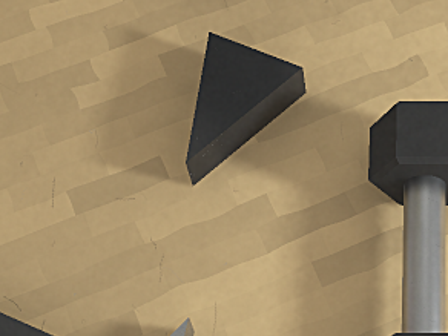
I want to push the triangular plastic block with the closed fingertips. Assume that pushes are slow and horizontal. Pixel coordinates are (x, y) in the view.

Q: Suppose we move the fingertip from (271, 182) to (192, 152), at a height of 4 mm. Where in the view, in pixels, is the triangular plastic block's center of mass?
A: (235, 98)

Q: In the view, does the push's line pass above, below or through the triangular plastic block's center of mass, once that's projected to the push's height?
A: Below it

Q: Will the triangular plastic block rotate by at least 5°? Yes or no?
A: Yes
